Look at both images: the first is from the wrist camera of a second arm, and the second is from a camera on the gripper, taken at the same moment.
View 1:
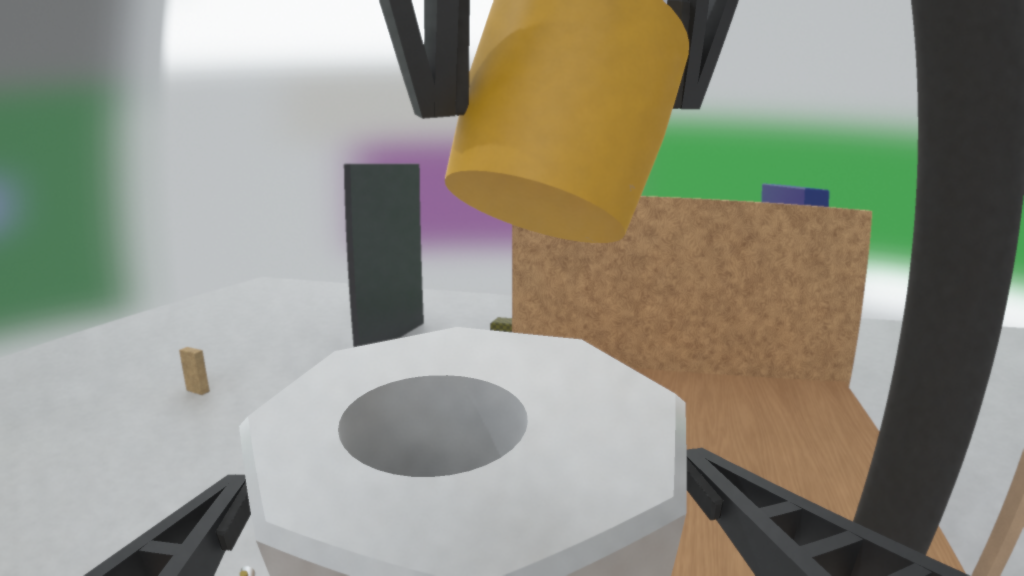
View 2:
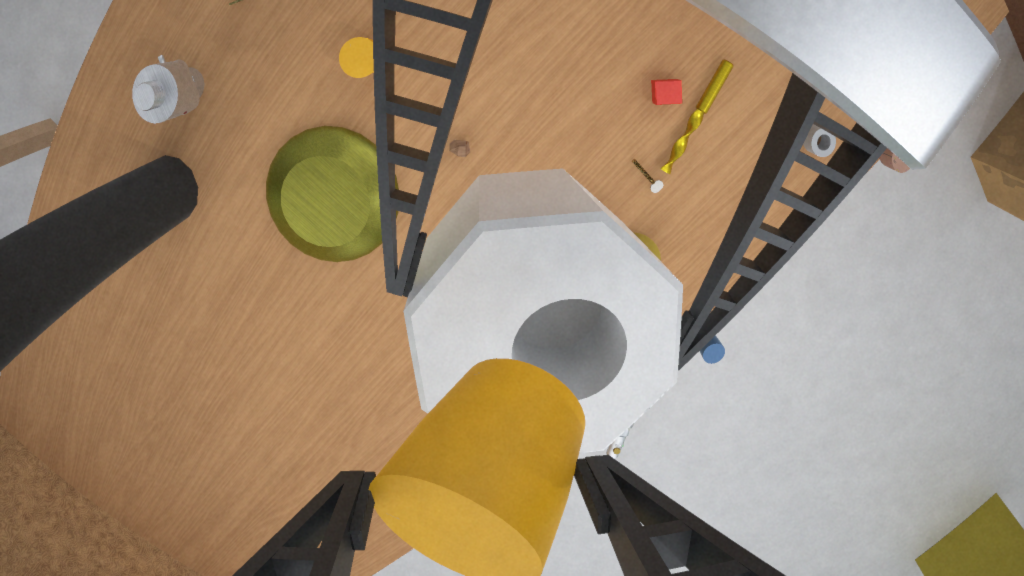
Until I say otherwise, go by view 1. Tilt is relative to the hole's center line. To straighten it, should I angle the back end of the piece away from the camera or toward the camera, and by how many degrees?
Toward the camera, 23 degrees
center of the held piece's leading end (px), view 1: [533, 210]
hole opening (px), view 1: [432, 418]
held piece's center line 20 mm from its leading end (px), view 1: [571, 90]
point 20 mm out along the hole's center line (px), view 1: [423, 303]
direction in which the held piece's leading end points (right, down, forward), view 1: [-0.29, 0.95, -0.12]
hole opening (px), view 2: [570, 352]
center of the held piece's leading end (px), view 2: [522, 408]
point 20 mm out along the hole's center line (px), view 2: [583, 393]
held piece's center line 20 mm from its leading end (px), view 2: [480, 485]
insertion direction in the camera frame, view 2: [-0.07, -0.36, 0.93]
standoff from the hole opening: 33.5 mm
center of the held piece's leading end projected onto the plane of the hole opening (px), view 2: [512, 334]
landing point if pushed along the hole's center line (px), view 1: [532, 415]
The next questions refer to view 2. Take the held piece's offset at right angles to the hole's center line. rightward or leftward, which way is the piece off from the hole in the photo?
leftward
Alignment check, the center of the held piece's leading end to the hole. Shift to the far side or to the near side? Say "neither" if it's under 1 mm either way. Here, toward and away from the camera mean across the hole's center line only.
far side
